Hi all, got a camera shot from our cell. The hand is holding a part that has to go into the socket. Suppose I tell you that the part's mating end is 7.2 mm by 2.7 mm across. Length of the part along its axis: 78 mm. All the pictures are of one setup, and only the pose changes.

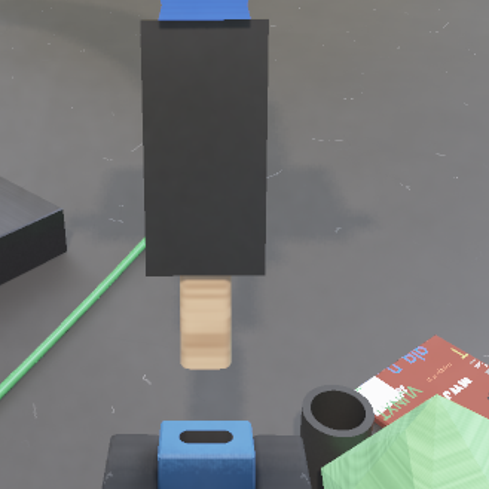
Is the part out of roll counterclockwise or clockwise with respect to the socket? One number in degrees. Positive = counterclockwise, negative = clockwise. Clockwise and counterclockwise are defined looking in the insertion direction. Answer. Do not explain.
0

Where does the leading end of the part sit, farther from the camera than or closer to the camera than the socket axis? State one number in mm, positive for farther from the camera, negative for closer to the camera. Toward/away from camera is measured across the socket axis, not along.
0.0

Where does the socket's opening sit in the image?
(206, 436)

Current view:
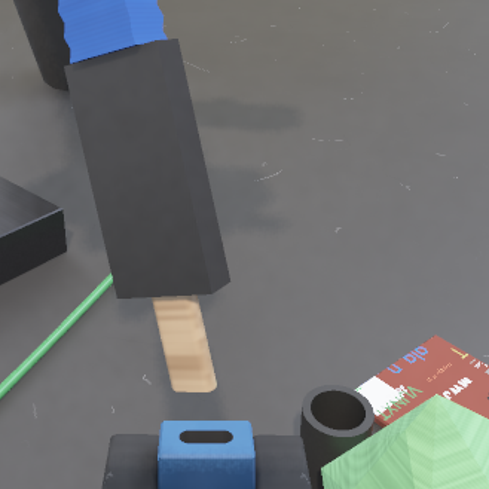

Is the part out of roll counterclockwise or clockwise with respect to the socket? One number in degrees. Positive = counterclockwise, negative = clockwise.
-30

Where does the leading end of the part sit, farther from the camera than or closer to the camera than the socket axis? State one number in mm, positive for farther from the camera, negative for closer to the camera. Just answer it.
-1.1

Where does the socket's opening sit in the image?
(206, 436)

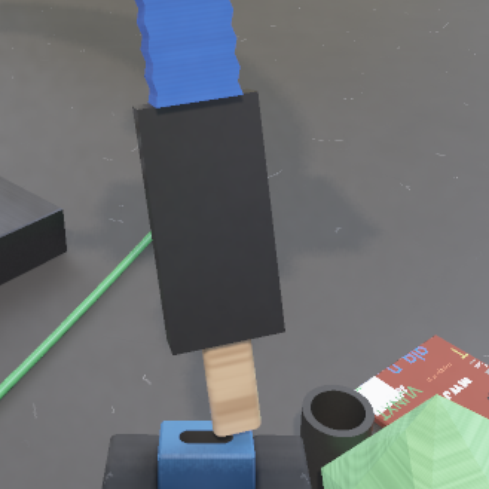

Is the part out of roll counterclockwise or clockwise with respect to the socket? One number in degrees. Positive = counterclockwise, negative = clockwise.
12

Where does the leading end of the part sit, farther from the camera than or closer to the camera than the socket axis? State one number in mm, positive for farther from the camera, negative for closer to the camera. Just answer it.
0.0

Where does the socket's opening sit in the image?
(206, 436)

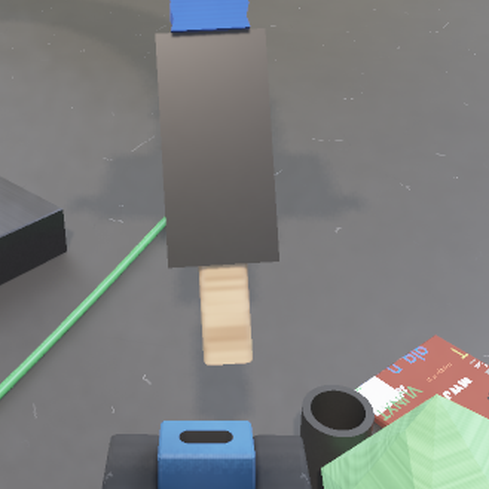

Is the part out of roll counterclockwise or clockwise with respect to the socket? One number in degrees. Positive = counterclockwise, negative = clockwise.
3

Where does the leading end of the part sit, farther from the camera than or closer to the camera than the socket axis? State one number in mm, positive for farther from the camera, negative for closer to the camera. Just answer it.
2.7

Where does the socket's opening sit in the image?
(206, 436)

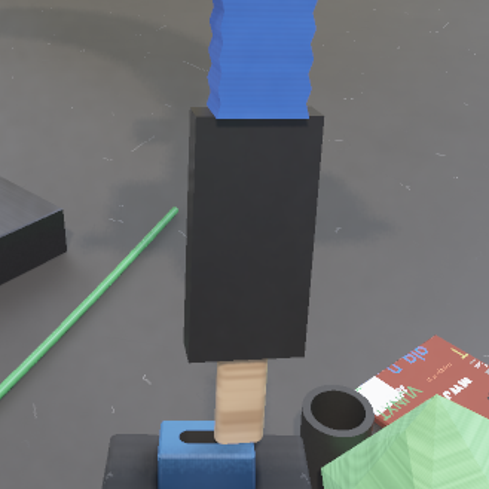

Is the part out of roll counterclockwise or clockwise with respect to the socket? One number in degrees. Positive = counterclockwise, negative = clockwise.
8

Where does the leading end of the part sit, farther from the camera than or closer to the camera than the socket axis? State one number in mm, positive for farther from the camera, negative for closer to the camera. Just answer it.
-0.5

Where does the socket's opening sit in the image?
(206, 436)

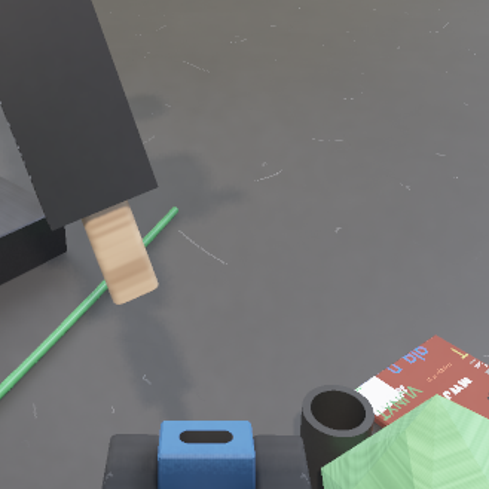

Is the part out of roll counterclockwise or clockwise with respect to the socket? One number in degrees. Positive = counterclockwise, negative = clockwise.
18

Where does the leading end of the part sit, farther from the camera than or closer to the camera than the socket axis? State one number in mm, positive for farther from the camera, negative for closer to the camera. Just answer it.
5.9

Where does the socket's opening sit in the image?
(206, 436)

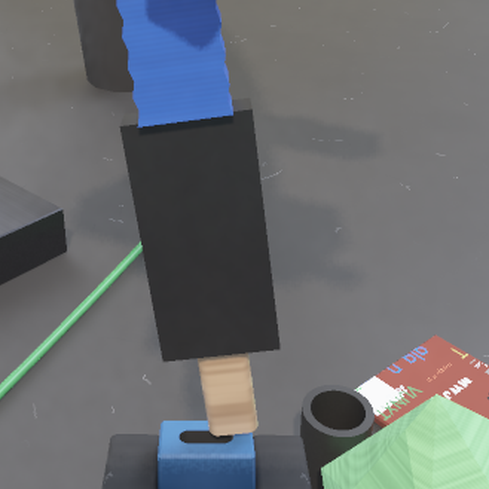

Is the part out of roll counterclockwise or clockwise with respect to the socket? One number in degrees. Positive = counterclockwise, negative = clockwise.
-1

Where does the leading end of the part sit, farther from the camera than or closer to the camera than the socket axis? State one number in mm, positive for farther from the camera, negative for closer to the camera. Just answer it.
0.3

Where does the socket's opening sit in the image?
(206, 436)

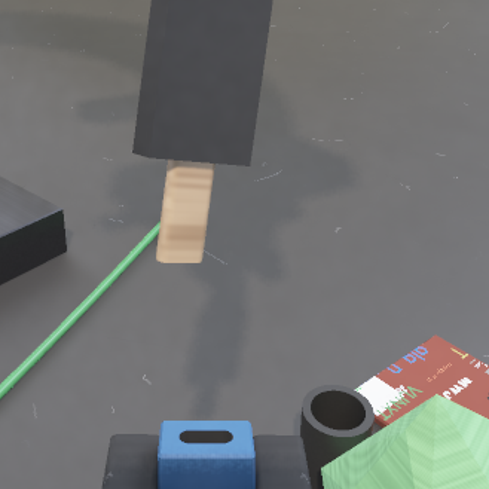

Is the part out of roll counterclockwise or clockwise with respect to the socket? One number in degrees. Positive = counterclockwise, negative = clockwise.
30

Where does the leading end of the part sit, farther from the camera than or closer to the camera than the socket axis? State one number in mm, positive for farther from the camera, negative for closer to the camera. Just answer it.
2.1

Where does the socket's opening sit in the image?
(206, 436)
